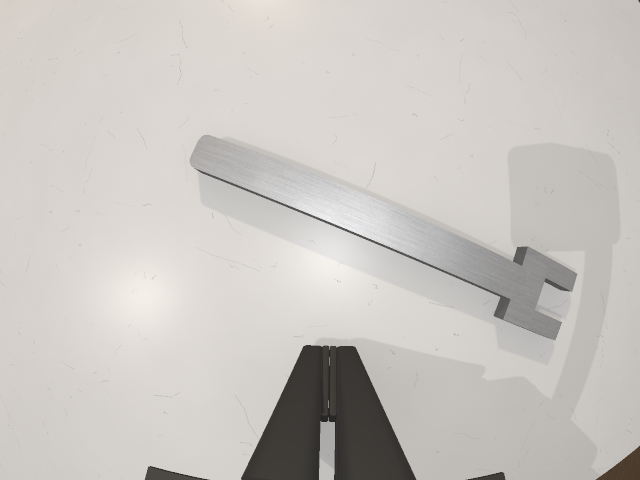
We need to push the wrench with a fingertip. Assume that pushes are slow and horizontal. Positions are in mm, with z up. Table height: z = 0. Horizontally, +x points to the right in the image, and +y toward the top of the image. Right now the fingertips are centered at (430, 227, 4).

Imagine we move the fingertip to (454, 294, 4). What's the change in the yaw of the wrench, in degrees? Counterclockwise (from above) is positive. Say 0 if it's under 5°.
-25
